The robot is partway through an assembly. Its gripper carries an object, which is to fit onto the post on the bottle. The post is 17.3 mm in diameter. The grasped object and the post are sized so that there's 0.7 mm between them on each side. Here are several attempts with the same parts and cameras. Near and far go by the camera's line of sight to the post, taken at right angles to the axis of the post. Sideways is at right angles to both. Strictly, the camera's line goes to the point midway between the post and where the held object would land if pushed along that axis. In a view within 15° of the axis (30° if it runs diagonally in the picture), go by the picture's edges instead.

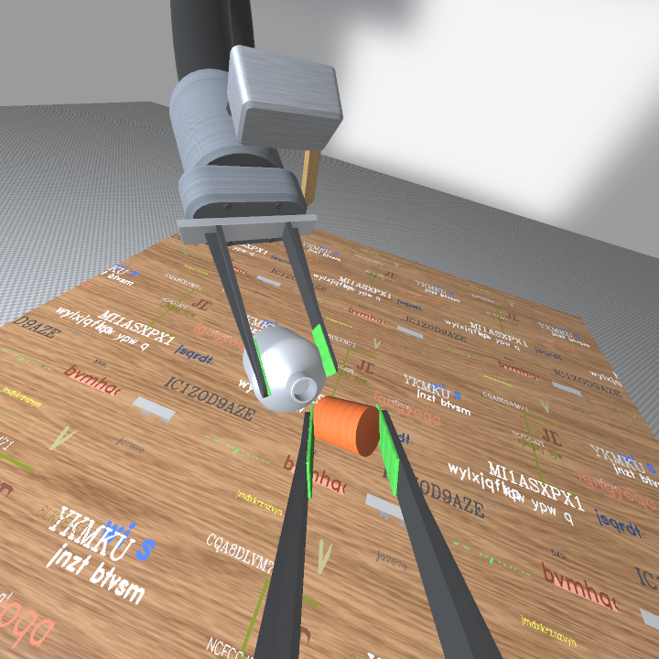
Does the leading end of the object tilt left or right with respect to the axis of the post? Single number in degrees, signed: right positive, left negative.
-24
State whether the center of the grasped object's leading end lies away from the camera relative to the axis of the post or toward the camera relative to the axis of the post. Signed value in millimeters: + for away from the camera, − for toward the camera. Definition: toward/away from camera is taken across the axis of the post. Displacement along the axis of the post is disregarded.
1.7

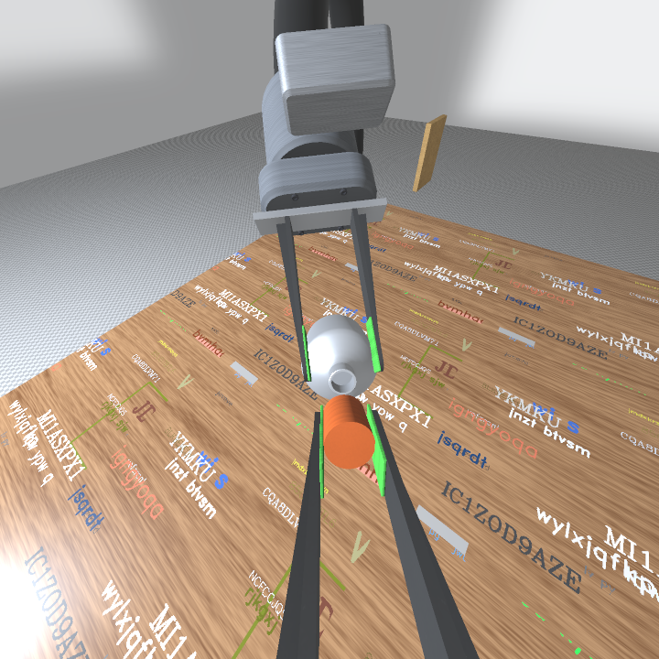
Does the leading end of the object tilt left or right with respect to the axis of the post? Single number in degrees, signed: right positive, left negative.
-1
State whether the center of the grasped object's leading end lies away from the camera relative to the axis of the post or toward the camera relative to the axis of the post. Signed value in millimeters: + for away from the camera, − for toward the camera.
5.2

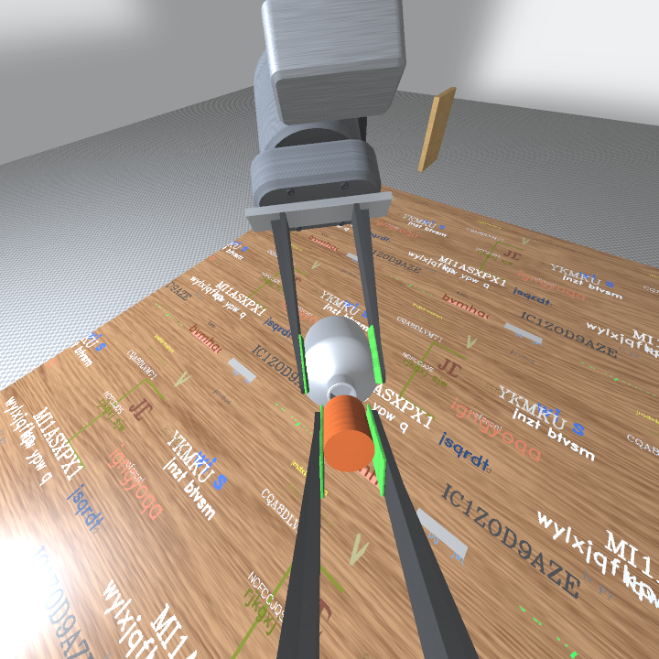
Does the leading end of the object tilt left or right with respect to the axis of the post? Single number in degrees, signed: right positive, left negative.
0
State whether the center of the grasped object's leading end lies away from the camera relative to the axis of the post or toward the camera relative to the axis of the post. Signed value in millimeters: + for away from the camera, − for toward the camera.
0.0

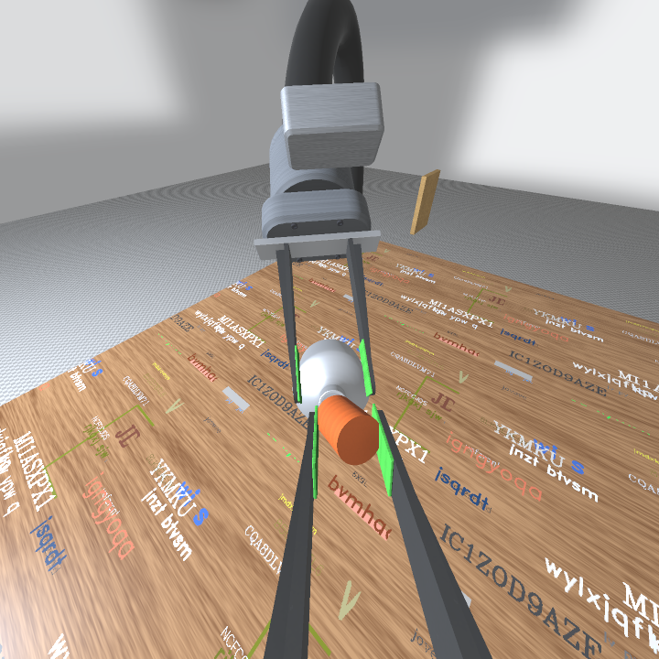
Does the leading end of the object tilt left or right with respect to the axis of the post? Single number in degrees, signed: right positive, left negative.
-21
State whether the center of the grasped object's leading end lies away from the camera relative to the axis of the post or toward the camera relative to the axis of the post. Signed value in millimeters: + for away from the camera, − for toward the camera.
-2.5

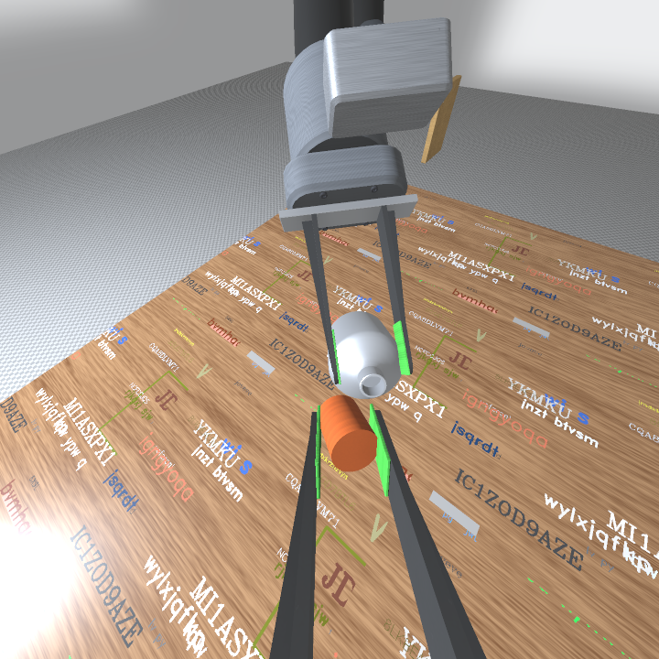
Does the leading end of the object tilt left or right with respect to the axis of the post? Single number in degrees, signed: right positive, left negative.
-13
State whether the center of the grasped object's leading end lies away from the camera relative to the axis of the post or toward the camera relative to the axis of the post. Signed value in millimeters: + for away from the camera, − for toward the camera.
-7.4

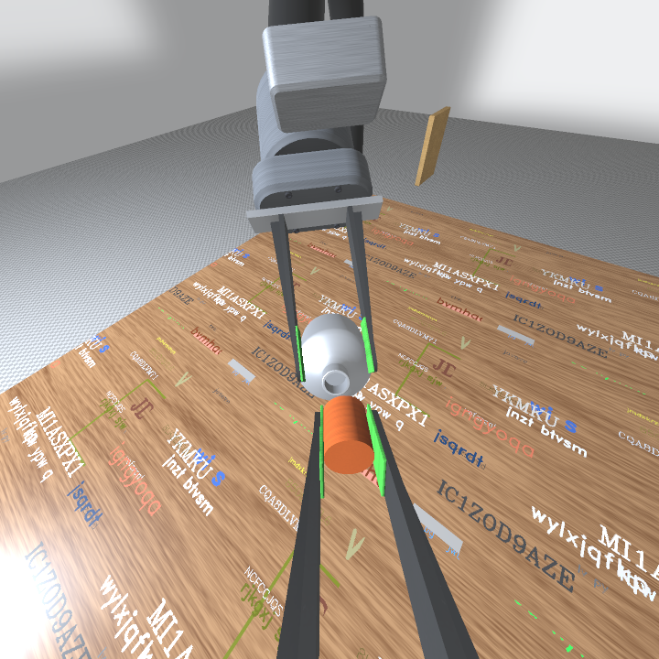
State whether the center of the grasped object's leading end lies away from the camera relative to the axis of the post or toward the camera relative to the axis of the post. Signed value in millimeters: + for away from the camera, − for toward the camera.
3.7

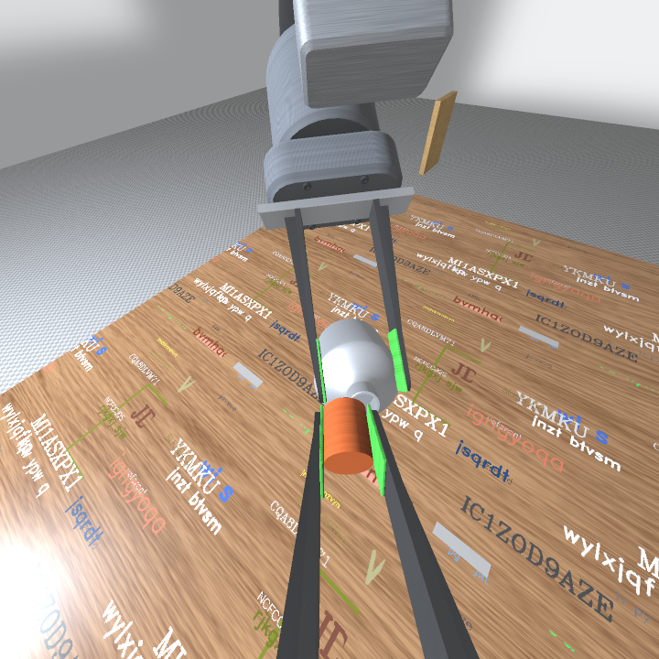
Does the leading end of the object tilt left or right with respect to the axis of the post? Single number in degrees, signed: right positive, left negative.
4
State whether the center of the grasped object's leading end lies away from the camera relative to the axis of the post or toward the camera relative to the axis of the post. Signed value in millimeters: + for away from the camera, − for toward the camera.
-2.6

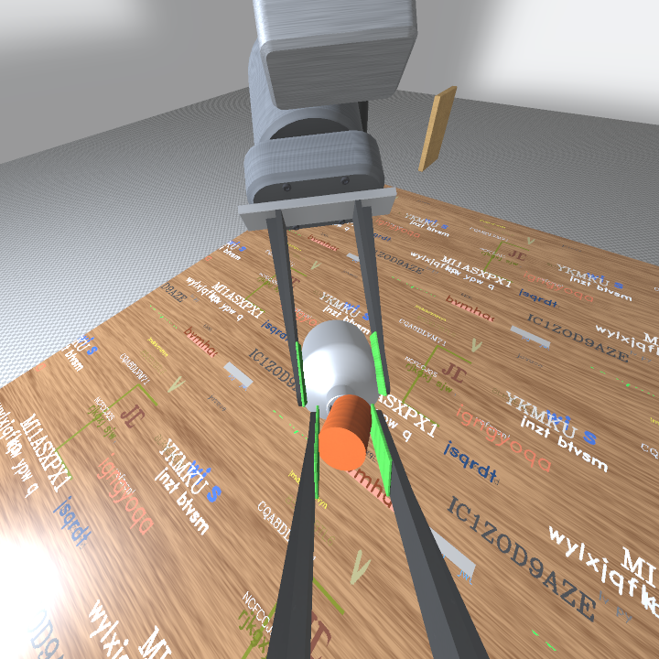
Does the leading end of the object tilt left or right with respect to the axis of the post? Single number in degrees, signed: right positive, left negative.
17
